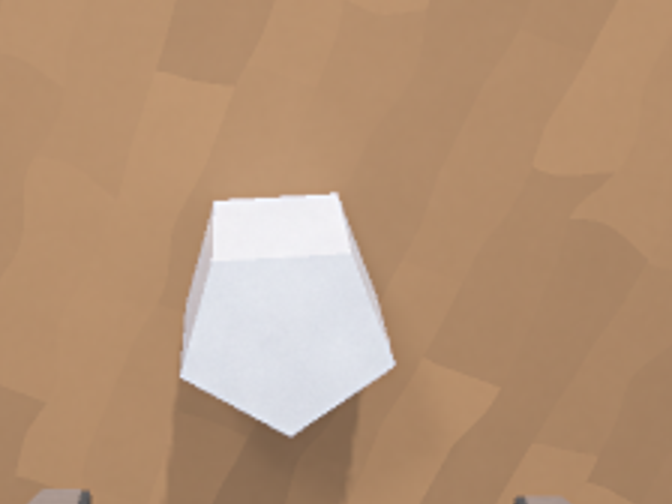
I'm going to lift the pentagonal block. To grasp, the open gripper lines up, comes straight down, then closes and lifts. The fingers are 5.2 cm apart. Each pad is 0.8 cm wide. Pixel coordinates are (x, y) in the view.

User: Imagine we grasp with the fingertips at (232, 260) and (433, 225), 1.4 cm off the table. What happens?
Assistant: A finger hits the pentagonal block on the way in.
